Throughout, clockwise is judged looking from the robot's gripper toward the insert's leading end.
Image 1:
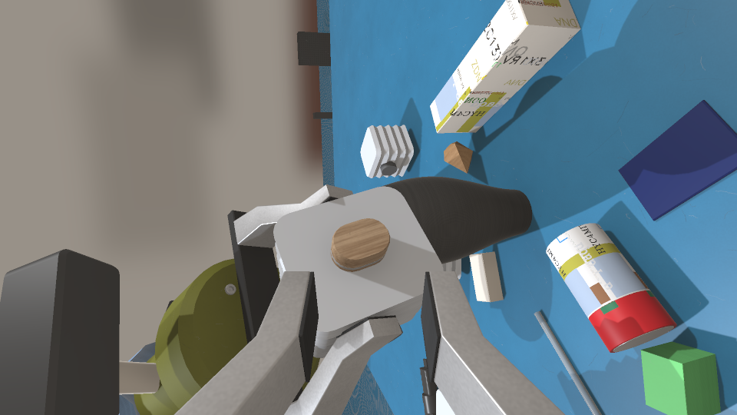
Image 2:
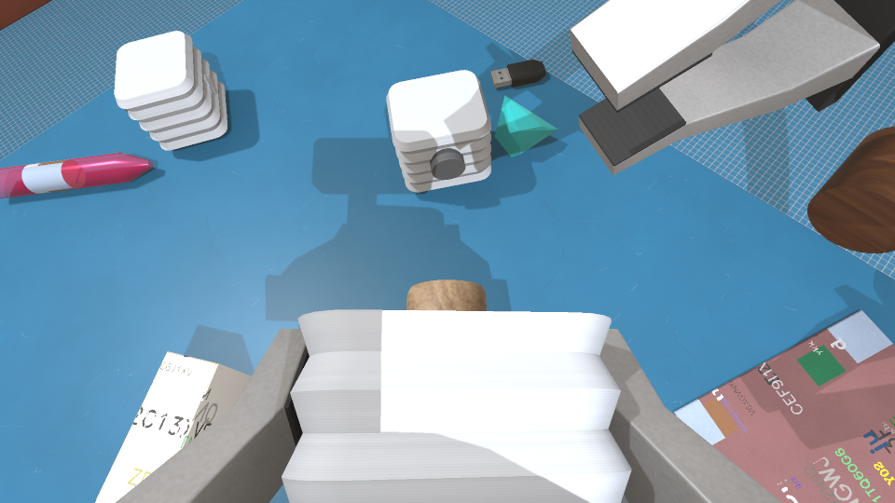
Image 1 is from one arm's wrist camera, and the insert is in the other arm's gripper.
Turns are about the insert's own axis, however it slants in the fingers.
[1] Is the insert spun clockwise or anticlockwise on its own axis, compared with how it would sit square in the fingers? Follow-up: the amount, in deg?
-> clockwise, 6 degrees
